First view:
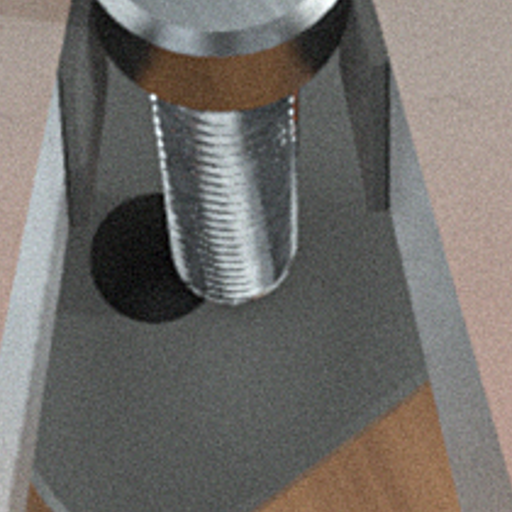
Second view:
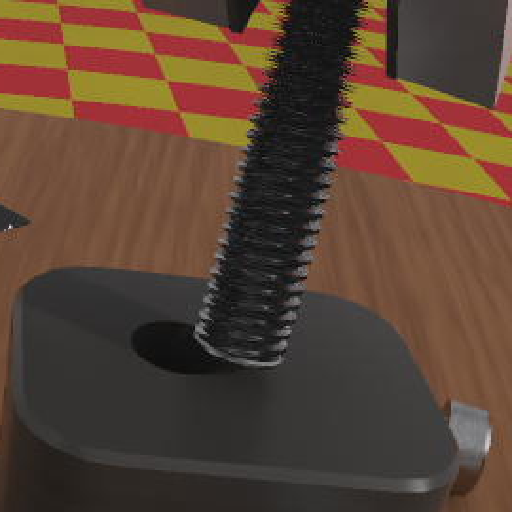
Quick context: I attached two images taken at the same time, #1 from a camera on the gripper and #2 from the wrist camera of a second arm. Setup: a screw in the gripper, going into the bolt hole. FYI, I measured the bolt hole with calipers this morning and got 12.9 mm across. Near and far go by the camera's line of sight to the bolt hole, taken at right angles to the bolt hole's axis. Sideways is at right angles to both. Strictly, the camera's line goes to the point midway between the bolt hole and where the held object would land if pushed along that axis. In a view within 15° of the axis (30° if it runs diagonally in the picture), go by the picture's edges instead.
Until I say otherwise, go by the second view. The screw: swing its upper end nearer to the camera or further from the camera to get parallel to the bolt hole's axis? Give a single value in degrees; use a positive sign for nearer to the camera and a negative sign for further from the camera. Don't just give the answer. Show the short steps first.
If it were straight, the screw would be seen about 61° from end-on
It's seen about 73° from end-on
Its upper end leans 73 - 61 = 12° further from the camera, so its tip points nearer to the camera
Answer: 12
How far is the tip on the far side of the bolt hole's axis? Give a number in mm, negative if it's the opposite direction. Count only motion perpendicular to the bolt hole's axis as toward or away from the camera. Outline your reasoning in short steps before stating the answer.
Tip at [237, 351], bolt hole at [179, 347]
Gap along the axis ≈ 2.6 mm
Pushed straight in, it lands at [233, 368]
Its miss has a component of 8.8 px nearer to the camera
Scale that way ≈ 3.93 px/mm
Offset = 8.8 / 3.93 = 2.2 mm
Answer: -2.2
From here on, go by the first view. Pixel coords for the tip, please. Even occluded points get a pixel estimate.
[233, 248]
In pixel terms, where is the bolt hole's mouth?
[156, 257]
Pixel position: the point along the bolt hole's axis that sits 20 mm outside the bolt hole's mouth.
[146, 220]
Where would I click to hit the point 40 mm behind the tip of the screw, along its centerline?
[224, 56]
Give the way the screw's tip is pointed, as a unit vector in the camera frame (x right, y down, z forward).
[-0.06, 0.47, 0.88]
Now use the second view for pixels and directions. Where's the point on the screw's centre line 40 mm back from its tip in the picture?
[317, 33]
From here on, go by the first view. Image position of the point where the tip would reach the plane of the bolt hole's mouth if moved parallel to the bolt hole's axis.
[233, 252]
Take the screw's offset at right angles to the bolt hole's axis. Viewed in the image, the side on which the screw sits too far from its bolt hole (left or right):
Right
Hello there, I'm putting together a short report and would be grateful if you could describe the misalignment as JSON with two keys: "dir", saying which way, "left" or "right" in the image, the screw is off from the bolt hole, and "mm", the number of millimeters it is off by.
{"dir": "right", "mm": 7.5}
